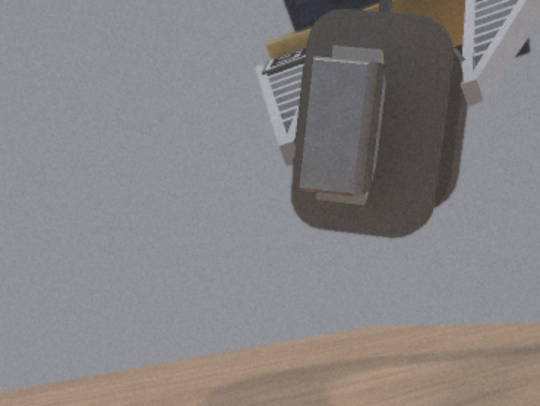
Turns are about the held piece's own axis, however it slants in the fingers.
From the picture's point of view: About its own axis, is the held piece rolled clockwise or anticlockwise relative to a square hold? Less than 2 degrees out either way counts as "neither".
clockwise

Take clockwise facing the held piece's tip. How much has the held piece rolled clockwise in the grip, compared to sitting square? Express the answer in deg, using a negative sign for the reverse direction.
24

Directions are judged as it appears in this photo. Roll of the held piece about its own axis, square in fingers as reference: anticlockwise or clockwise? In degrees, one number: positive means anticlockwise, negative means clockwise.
-24

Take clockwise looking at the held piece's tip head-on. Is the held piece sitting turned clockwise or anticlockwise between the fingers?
clockwise
